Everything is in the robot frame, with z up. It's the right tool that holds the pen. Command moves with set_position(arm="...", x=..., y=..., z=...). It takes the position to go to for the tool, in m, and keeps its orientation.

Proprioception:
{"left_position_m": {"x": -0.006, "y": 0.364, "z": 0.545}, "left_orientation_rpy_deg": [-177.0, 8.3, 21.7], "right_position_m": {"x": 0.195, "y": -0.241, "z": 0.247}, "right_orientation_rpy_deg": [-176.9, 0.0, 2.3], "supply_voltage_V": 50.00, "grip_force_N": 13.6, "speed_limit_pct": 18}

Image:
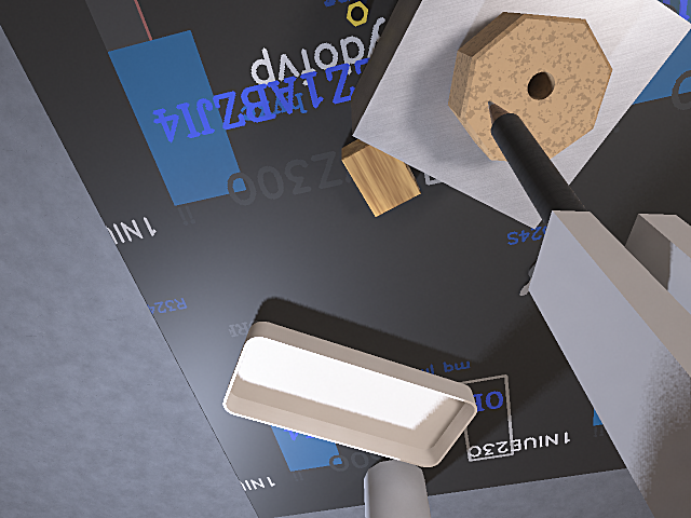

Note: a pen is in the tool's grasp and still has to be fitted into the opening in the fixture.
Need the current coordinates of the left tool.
{"x": -0.006, "y": 0.364, "z": 0.545}
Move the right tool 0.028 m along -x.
set_position(arm="right", x=0.167, y=-0.241, z=0.247)
